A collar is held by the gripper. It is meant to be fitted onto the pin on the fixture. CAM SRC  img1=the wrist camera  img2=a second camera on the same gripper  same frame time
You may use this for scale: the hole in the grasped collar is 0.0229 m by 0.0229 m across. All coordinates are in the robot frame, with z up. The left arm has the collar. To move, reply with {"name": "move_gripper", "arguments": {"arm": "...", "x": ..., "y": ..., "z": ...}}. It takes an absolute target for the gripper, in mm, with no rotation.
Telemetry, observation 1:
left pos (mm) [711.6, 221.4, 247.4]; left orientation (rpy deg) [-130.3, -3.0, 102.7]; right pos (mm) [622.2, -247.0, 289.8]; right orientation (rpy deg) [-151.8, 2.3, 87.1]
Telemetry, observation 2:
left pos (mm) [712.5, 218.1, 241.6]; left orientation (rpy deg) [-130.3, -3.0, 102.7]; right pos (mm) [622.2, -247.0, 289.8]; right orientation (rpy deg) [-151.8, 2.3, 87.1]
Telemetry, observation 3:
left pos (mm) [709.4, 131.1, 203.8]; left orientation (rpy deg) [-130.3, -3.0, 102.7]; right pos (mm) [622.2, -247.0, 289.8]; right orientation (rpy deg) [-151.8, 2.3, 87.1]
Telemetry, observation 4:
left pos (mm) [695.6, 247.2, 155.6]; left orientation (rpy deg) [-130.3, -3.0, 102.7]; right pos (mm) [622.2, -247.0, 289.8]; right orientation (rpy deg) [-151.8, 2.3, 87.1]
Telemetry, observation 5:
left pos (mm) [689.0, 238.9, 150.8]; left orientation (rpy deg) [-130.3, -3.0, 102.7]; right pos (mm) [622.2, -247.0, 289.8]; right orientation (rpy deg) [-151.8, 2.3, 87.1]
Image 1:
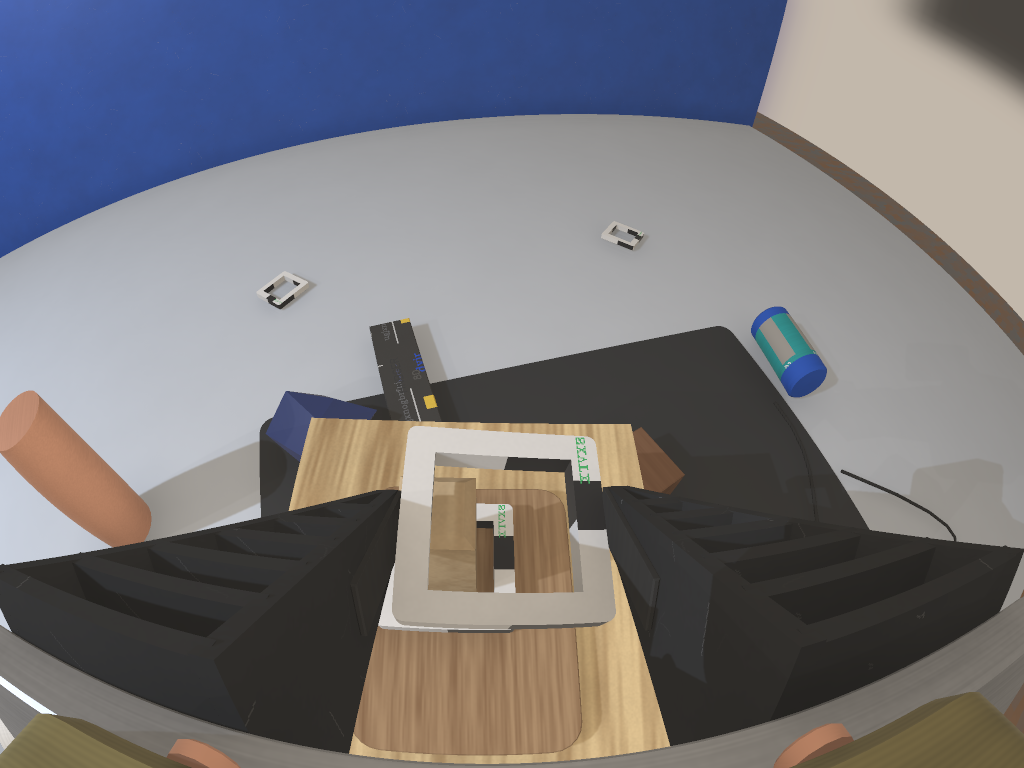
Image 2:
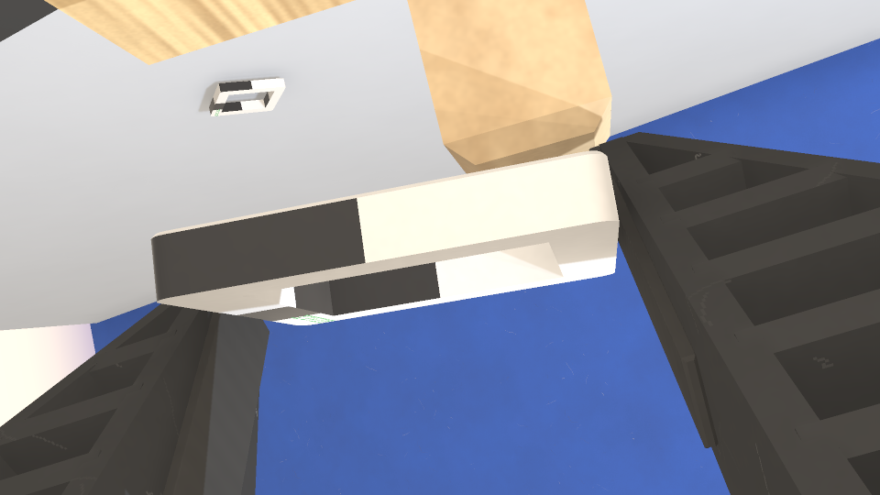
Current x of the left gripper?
689.0 mm
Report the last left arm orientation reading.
[-130.3, -3.0, 102.7]
